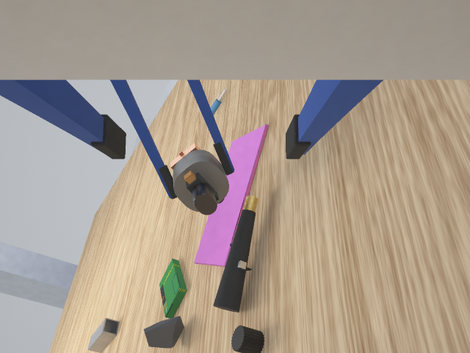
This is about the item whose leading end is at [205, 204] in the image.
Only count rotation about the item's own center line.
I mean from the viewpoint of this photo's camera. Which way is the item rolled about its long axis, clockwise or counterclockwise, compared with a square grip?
Counterclockwise
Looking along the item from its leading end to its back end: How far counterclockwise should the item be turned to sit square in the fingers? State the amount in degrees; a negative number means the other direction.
-17.4
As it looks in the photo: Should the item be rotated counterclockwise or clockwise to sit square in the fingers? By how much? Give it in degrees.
Clockwise, 17.4°
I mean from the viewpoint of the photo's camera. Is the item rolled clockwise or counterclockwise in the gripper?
Counterclockwise
